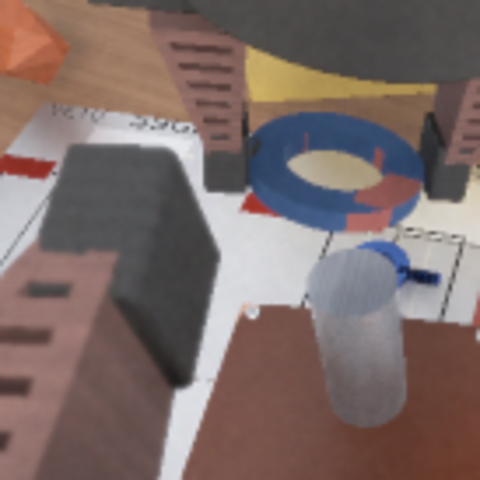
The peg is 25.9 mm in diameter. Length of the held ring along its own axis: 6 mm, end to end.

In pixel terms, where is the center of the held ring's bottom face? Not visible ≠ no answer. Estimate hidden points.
[334, 179]
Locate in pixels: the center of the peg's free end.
[352, 281]
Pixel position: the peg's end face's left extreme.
[306, 288]
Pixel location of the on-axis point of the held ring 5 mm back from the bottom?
[336, 163]
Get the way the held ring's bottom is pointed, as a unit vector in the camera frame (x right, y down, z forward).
[-0.20, 0.70, 0.68]
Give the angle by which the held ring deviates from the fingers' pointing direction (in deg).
0°
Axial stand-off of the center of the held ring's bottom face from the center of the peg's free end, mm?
30.2 mm
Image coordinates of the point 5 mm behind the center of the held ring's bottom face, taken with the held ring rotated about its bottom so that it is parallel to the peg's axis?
[332, 164]
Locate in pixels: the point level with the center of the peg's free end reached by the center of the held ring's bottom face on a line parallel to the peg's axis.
[346, 256]
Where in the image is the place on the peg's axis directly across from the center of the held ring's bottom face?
[340, 205]
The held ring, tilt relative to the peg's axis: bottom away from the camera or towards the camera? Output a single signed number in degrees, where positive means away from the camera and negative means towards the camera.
-7
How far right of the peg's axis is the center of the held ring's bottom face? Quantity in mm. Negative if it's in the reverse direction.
-0.6
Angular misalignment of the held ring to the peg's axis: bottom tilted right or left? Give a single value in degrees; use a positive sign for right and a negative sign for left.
-13
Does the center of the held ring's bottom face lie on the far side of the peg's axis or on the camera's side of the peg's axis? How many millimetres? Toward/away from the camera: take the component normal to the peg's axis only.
far side, 9.8 mm
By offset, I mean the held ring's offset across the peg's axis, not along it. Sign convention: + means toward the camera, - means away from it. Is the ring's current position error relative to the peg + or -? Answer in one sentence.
The error is -.
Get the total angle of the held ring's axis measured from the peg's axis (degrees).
15°
